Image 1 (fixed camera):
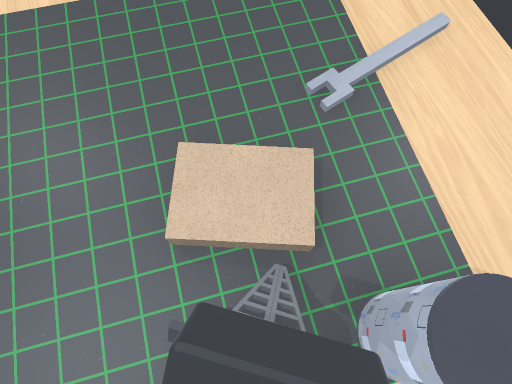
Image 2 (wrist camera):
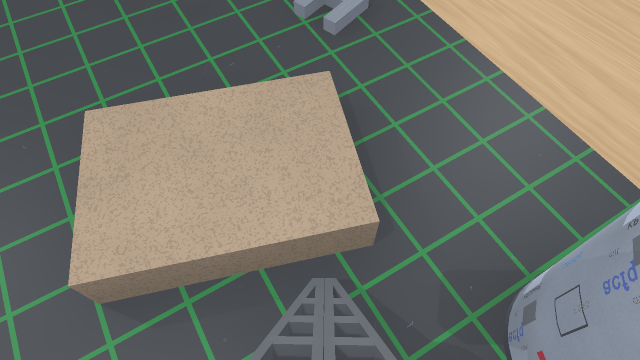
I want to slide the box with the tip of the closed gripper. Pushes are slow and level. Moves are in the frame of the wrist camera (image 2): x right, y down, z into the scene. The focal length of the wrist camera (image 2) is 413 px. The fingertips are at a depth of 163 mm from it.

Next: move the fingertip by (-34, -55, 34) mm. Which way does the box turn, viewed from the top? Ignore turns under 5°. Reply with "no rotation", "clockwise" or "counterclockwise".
counterclockwise

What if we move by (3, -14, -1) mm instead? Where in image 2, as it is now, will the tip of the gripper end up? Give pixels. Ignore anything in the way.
(331, 252)
